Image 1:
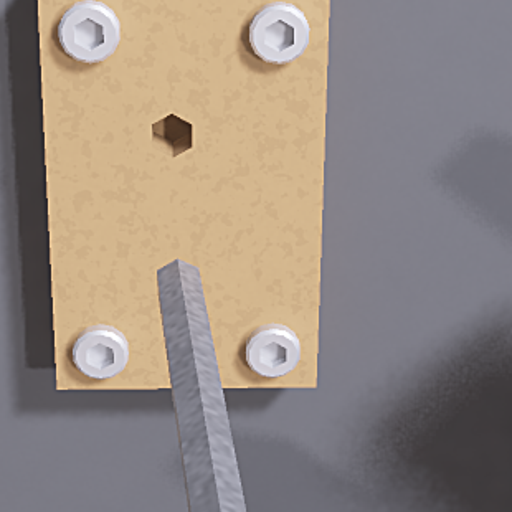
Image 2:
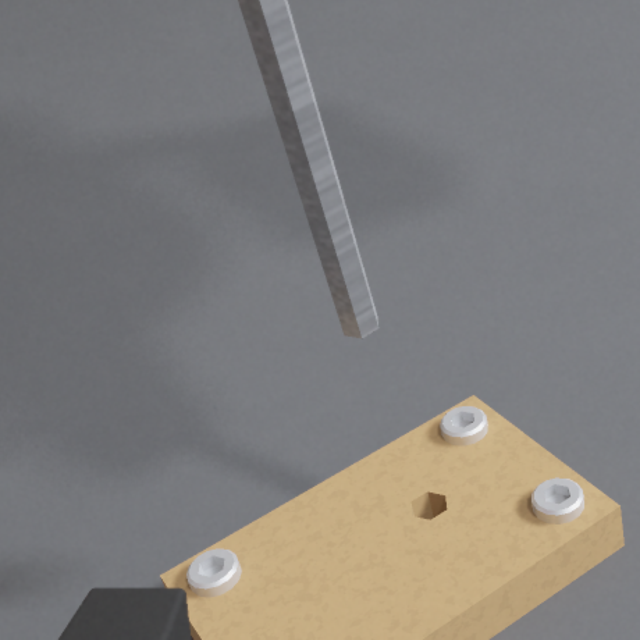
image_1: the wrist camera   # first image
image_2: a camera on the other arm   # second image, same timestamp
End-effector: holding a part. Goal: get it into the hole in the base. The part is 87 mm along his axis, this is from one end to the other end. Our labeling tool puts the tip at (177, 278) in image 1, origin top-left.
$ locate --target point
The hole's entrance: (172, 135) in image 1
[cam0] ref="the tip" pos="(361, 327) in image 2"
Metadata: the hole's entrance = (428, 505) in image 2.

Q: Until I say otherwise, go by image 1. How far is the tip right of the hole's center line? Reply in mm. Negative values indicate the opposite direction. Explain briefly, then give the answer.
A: Tip at (177, 278), hole at (172, 135)
Gap along the axis ≈ 31.0 mm
Pushed straight in, it lands at (180, 164)
Its miss has a component of 9.3 px right
Scale that way ≈ 8.86 px/mm
Offset = 9.3 / 8.86 = 1.0 mm
Final answer: +1.0

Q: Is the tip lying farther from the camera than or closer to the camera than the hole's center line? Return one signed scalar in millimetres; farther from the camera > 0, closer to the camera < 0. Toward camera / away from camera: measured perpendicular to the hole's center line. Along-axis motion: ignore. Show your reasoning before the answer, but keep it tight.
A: Image 1: tip at (177, 278), hole at (172, 135)
Image 2: tip at (361, 327), hole at (428, 505)
Let g be the gap along the axis, d the offset away from image 1's camera, and s the offset to the right in image 1
s ≈ 1.1 mm
In image 1 it looks 13.4 mm out along the axis: 0.33 g + 0.94 d - 0.01 s = 13.4
In image 2 it looks 21.0 mm out along the axis: 0.73 g - 0.26 d - 0.63 s = 21.0
Solving: g = 30.9 mm, d = 3.4 mm
Final answer: +3.4

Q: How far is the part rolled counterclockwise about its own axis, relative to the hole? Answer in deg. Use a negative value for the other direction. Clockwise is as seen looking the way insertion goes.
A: +1

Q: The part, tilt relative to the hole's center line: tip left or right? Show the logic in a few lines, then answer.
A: Tip at (177, 278)
30 mm back along its center line: (209, 466)
If it were straight, that would be at (173, 442)
The difference has a component of 36.7 px right
At about 13.1 px/mm, that's 36.7 / 13.1 = 2.8 mm
Its rear end leans asin(2.8 / 30) = 5° that way, so its tip points left
Final answer: Left

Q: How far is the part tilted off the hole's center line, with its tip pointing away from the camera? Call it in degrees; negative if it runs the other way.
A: -4

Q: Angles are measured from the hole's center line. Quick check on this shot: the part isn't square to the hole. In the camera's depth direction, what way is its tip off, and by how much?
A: Toward the camera, 4°
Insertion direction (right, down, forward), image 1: [-0.06, -0.42, 0.91]
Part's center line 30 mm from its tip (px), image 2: (291, 94)
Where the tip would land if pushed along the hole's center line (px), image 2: (410, 522)

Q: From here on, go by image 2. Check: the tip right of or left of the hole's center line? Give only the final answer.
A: Left

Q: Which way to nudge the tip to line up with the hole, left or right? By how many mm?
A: Right, 2.8 mm
